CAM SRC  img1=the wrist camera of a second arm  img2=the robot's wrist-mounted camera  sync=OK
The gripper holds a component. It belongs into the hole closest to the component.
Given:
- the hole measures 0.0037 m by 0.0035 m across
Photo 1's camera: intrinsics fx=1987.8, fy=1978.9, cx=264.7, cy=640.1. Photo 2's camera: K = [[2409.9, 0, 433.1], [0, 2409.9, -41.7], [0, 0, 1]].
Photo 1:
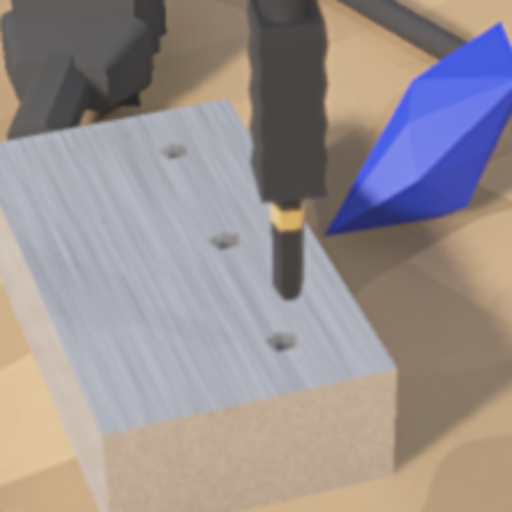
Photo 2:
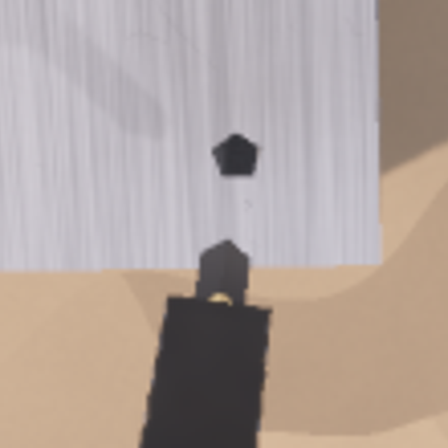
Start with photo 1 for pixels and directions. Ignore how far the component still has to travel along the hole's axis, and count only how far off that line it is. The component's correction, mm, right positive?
-1 mm

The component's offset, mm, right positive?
1 mm

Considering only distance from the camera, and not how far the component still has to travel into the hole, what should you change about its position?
Move it farther from the camera

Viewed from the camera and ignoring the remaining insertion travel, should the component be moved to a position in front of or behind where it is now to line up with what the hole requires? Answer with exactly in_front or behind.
behind

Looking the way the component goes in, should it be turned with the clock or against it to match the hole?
Against it

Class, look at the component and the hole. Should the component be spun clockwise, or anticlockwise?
anticlockwise

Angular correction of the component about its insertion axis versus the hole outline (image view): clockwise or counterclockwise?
counterclockwise
